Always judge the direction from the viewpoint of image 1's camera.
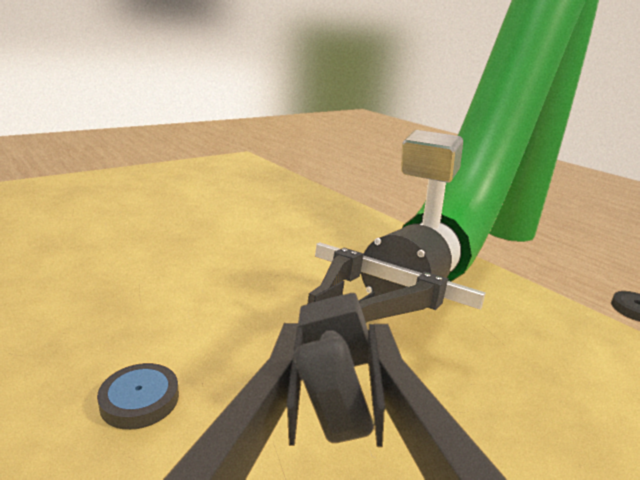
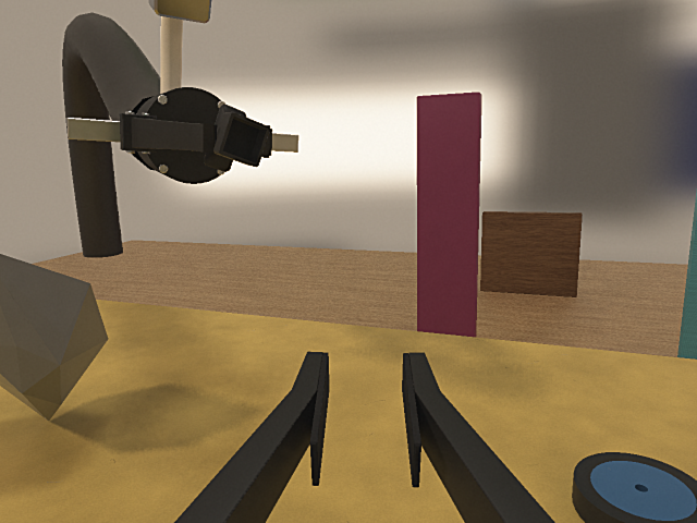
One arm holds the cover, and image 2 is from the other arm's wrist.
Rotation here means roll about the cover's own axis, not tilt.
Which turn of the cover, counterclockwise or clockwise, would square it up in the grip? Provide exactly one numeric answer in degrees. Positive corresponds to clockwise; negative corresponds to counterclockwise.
+17
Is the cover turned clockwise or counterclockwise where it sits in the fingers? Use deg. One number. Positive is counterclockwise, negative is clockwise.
+17
